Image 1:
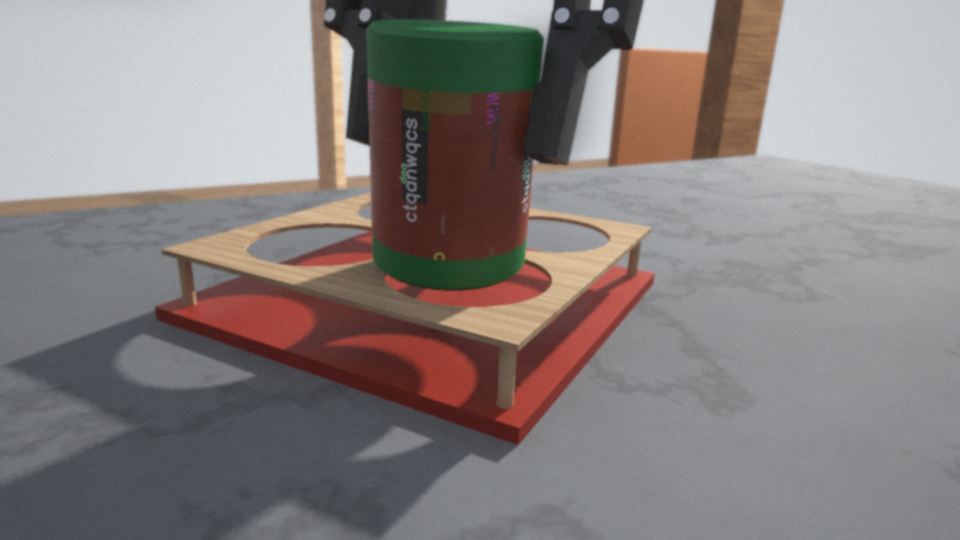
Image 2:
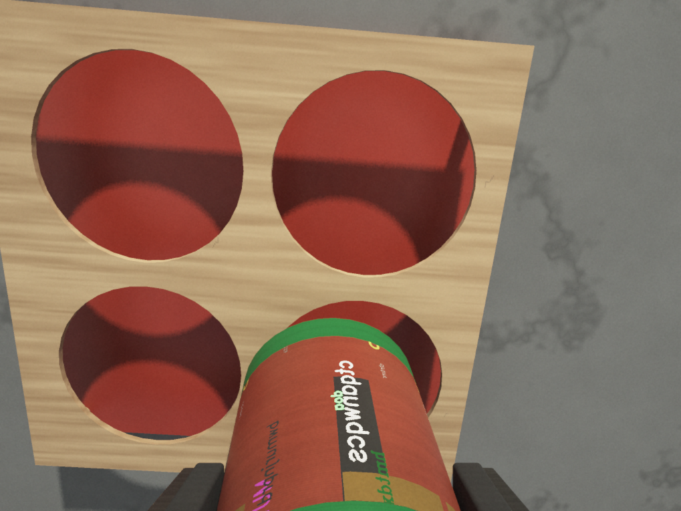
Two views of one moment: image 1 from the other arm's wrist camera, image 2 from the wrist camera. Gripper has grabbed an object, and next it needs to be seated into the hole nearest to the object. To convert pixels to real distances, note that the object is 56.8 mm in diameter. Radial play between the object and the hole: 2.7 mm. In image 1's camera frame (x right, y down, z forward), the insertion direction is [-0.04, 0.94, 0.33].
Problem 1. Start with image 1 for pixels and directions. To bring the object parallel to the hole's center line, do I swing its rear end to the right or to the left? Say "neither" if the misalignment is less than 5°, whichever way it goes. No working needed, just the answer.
neither
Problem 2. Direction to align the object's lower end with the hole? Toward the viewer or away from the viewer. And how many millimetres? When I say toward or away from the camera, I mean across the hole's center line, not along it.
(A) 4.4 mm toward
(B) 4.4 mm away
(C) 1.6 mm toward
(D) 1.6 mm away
A
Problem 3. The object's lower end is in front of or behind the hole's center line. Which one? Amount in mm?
Behind, 4.4 mm
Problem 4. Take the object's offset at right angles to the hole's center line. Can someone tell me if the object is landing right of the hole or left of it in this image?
It's landing left of it.
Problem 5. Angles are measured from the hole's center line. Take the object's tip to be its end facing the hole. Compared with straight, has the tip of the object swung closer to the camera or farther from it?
farther
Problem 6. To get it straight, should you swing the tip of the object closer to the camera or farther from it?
closer
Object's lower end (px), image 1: [449, 259]
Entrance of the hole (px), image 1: [468, 274]
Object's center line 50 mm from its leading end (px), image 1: [453, 125]
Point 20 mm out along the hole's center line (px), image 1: [470, 222]
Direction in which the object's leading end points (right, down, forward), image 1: [-0.05, 0.91, 0.42]
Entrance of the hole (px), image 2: [353, 382]
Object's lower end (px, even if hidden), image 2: [328, 387]
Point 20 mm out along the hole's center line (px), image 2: [356, 419]
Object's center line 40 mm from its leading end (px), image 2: [335, 490]
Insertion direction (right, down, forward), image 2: [-0.01, -0.30, 0.95]
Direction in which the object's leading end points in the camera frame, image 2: [-0.06, -0.38, 0.92]
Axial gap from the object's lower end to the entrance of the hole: 4.3 mm
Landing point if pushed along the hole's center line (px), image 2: [329, 380]
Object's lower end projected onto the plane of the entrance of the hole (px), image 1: [448, 270]
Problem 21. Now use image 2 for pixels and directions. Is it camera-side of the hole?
Yes.
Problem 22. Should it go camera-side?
No.
